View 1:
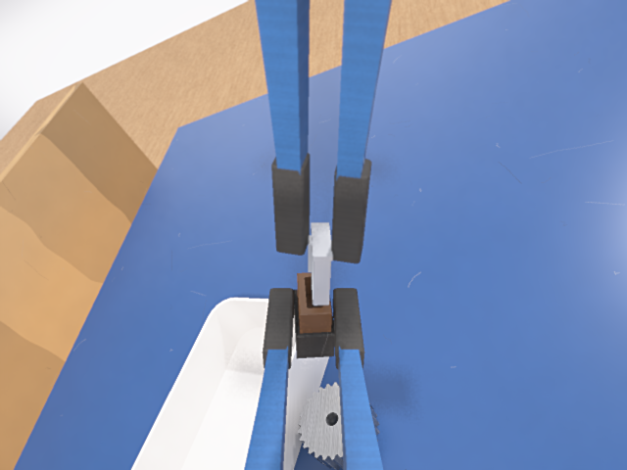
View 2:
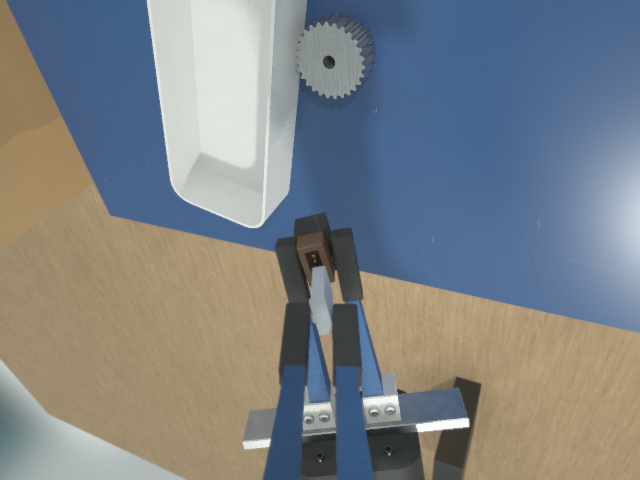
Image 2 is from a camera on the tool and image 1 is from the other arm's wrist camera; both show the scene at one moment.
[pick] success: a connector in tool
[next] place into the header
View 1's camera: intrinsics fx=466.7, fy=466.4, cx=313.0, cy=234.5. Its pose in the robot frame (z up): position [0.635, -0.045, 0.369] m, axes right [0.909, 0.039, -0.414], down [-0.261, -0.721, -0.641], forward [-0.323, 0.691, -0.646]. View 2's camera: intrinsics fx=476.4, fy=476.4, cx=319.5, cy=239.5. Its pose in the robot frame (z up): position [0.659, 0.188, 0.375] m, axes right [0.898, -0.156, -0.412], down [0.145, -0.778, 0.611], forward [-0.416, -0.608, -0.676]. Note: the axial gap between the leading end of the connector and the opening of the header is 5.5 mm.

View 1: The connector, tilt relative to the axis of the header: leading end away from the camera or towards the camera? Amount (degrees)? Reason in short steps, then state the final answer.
If it were straight, the connector would be seen about 43° from end-on
It's seen about 43° from end-on
Its rear end leans 43 - 43 = 0°
So: 0°

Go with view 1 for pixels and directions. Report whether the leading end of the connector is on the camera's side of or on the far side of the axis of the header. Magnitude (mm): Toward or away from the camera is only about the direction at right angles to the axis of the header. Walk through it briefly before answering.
View 1: leading end at [320, 289], header at [313, 291]
View 2: leading end at [322, 280], header at [316, 266]
Let g be the gap along the axis, d the offset away from view 1's camera, and s the offset to the right in view 1
s ≈ 2.3 mm
In view 1 it looks 0.8 mm out along the axis: 0.68 g + 0.73 d - 0.01 s = 0.8
In view 2 it looks 5.9 mm out along the axis: 0.58 g - 0.8 d - 0.17 s = 5.9
Solving: g = 5.4 mm, d = -3.9 mm
So: camera's side, 3.9 mm

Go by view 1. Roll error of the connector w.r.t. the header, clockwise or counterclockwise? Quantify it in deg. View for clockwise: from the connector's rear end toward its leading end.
clockwise, 2°

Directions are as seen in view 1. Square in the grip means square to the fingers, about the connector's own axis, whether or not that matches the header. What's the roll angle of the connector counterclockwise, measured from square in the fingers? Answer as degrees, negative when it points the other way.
14
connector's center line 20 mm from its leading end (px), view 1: [321, 246]
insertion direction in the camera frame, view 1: [-0.01, 0.76, 0.65]
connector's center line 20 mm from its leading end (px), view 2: [322, 312]
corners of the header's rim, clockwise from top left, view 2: [304, 253], [317, 250], [327, 279], [314, 281]
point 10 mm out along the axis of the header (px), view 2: [315, 280]
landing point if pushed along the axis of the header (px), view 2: [322, 273]
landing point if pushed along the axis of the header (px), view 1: [319, 300]
